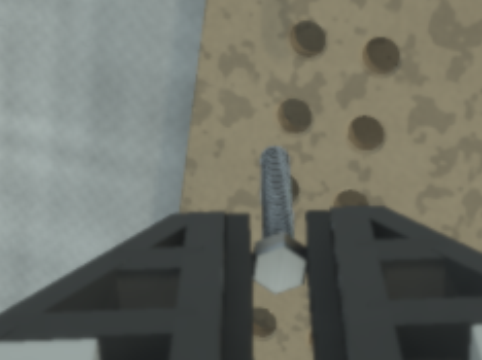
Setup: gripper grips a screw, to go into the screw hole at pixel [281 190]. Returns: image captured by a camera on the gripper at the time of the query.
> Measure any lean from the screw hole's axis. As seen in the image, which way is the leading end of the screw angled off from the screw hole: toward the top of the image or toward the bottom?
top
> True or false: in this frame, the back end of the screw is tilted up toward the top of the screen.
False
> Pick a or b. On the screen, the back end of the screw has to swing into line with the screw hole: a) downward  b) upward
b
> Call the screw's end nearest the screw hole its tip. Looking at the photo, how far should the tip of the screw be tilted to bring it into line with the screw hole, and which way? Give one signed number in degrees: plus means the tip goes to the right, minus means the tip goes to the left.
17°
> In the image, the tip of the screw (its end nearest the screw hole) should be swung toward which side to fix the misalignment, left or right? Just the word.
right
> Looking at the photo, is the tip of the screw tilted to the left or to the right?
To the left.
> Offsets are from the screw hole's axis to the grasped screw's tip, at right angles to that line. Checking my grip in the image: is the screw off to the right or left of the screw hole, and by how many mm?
Right, 1.0 mm
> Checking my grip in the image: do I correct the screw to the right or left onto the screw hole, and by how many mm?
Left, 1.0 mm
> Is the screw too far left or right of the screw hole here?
right
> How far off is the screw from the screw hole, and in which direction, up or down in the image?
6.0 mm up
